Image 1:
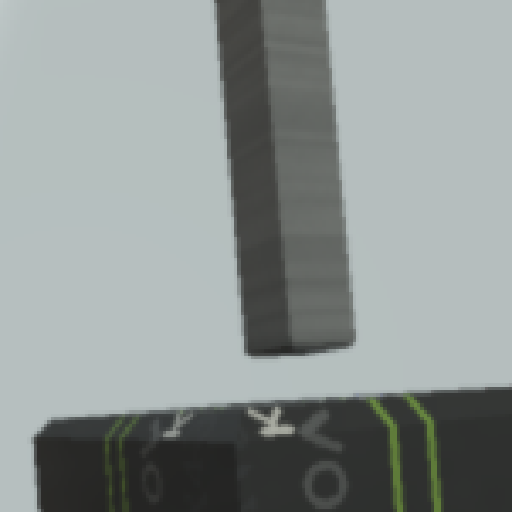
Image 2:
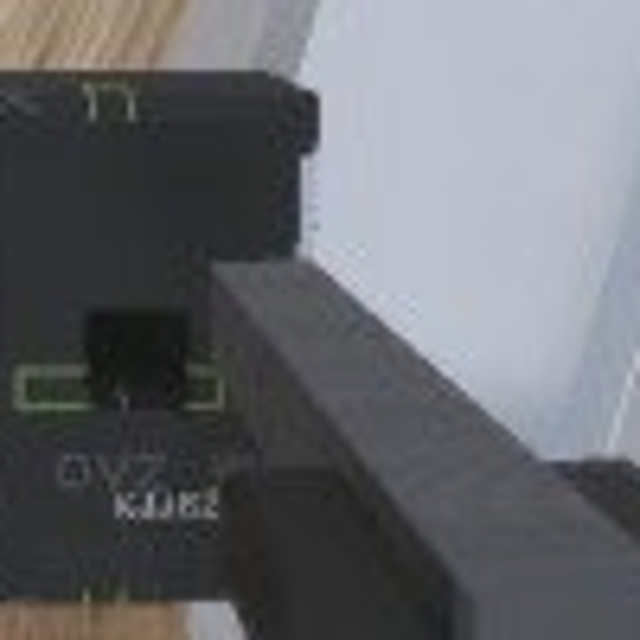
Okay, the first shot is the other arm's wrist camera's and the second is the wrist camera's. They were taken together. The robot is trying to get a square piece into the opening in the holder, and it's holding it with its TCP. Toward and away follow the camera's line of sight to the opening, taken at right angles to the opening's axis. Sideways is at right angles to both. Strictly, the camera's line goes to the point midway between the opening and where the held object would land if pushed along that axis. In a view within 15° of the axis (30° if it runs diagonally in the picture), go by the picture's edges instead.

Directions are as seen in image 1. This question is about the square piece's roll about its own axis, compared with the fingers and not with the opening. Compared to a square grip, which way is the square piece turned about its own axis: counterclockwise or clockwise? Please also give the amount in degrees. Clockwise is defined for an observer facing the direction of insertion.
Counterclockwise, 1.0 degrees
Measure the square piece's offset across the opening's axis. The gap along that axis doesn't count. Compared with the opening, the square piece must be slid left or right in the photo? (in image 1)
Left
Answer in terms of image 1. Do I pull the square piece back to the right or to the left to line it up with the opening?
left
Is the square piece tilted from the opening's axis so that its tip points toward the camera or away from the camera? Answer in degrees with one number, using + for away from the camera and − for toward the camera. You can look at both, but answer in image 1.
-0.9
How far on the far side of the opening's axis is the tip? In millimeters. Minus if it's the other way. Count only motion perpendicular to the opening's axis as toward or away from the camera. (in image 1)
11.0
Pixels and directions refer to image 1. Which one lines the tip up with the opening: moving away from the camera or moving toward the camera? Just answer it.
Toward
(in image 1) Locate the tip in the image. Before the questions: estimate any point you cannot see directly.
[299, 353]
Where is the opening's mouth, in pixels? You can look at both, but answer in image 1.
[257, 404]
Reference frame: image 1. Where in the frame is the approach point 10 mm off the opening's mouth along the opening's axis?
[249, 310]
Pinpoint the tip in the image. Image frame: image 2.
[259, 309]
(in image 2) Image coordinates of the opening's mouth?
[136, 361]
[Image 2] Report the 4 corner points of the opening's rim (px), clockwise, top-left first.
[86, 311], [189, 311], [186, 410], [85, 410]
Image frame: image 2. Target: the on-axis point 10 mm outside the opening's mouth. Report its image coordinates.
[148, 393]
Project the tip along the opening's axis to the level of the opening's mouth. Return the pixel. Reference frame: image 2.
[249, 295]
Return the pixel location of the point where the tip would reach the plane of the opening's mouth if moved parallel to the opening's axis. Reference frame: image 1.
[303, 399]
